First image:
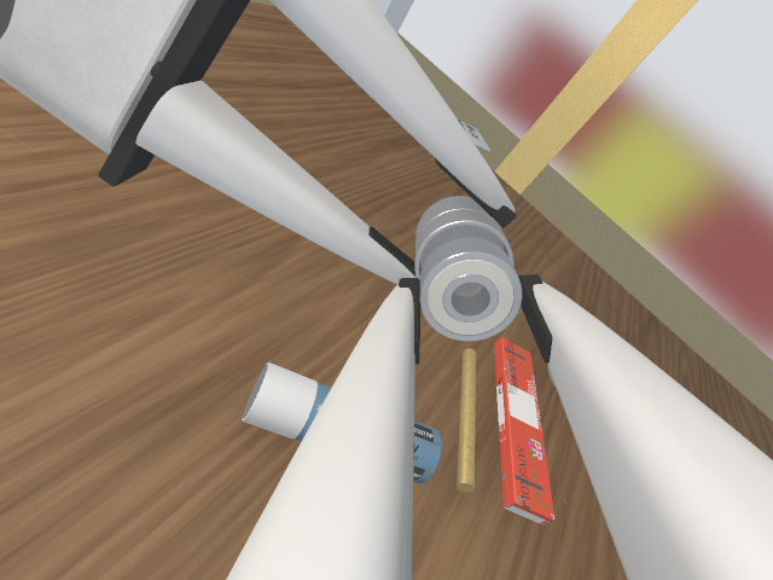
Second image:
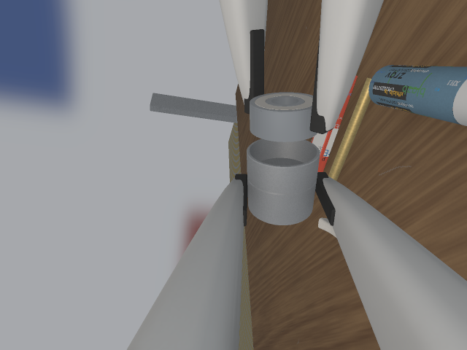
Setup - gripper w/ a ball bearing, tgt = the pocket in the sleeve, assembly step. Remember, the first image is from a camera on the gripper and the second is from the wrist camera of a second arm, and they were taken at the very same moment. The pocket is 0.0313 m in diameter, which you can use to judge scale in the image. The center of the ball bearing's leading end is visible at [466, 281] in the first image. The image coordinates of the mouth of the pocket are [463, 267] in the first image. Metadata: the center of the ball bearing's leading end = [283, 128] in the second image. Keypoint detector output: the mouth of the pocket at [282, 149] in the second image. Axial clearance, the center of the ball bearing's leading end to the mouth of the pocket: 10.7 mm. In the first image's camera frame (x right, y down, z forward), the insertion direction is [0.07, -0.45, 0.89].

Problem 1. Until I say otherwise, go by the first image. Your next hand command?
It's lined up and straight, so guide it straight in.
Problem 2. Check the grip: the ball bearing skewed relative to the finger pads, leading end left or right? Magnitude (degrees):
0.0°
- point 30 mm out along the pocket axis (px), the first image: [473, 310]
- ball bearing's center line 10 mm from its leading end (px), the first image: [469, 295]
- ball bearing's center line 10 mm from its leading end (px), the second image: [284, 106]
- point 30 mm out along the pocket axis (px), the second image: [285, 84]
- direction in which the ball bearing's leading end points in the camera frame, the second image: [0.05, 0.86, 0.51]
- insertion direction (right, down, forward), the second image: [0.05, 0.86, 0.51]
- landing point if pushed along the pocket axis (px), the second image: [282, 149]
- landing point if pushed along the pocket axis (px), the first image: [463, 267]
